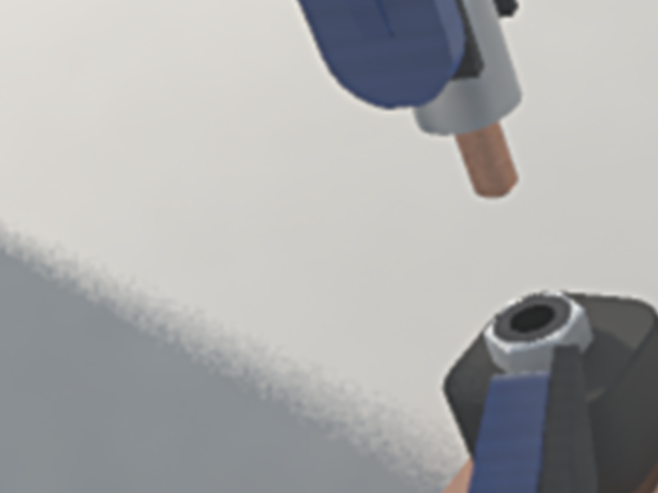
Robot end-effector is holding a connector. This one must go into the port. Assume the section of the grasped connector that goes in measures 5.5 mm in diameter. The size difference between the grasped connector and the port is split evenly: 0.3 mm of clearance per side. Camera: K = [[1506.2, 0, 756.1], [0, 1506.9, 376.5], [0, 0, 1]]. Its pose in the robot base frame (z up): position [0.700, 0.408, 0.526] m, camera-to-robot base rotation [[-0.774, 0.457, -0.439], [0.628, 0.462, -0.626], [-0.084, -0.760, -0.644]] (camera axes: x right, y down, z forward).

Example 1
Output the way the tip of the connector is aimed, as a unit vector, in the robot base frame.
[-0.06, 0.11, -0.99]

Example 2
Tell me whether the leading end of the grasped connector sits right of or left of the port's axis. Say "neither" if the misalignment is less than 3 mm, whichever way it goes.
neither

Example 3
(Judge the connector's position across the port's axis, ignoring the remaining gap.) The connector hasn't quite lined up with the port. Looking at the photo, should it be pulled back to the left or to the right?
It should be pulled back to the left.

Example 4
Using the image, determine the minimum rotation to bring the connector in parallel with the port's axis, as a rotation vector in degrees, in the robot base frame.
[0, 0, 0]

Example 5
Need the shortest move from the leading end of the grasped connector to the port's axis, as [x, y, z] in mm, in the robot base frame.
[0.9, -0.9, -0.2]

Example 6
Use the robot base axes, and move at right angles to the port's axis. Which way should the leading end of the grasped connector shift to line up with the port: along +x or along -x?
+x

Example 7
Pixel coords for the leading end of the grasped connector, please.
(498,190)

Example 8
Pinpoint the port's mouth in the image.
(532,318)

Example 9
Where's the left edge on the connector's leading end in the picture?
(482,195)

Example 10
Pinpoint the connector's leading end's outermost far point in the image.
(495,183)

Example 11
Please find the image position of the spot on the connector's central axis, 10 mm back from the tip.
(472,115)

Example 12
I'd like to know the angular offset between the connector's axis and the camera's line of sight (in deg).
63°

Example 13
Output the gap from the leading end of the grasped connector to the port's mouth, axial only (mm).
18.7 mm

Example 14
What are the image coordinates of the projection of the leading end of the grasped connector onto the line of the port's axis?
(487,191)

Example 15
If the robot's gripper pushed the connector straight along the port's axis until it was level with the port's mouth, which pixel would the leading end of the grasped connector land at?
(542,317)

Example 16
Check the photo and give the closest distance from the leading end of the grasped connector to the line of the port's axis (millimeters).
1.3 mm
